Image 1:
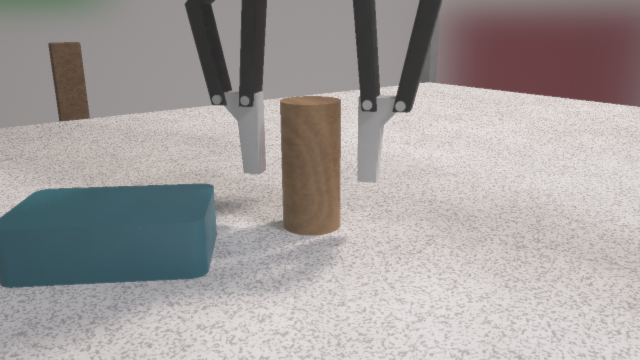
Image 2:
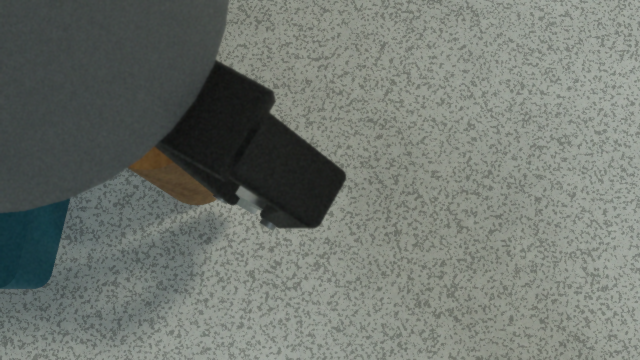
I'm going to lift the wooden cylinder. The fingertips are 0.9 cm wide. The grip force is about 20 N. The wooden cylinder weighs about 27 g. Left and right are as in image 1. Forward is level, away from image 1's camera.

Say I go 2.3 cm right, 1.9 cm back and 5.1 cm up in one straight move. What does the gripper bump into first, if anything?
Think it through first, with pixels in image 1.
Path of the gripper's tip: (309, 175) to (361, 75)
Height above the table: 2.7 cm to 7.8 cm
After 2.4 cm, a finger hits the wooden cylinder at (280, 100).
Answer: The wooden cylinder
